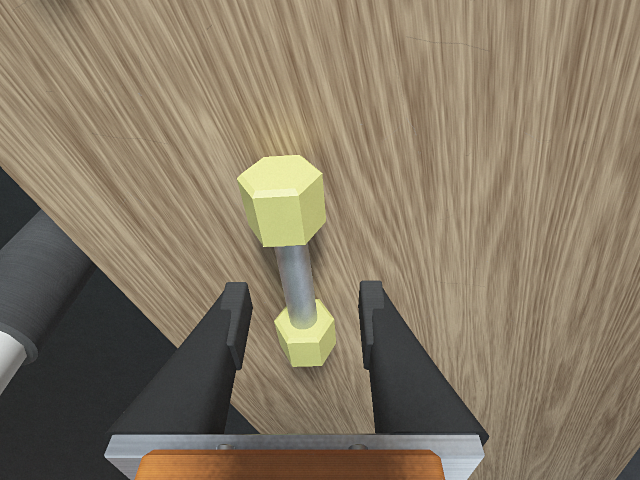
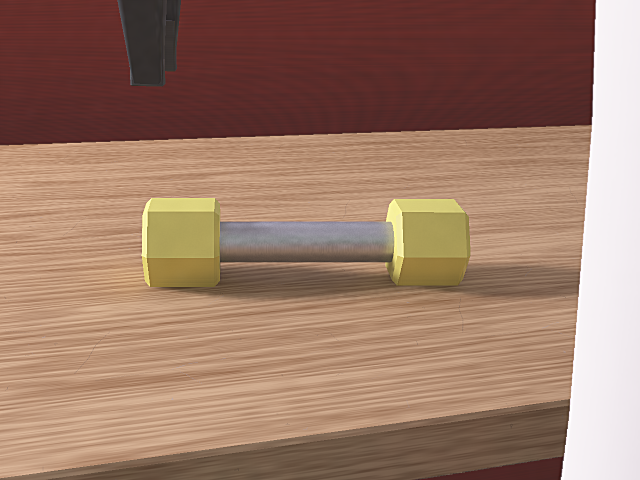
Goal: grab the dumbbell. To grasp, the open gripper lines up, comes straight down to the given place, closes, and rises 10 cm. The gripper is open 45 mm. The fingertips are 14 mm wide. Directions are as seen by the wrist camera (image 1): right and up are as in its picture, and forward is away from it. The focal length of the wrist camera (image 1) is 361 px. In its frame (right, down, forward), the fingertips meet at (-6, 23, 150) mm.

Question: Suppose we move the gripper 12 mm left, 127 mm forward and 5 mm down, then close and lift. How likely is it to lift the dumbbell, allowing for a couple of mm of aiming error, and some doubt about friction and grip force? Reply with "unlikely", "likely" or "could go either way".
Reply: could go either way
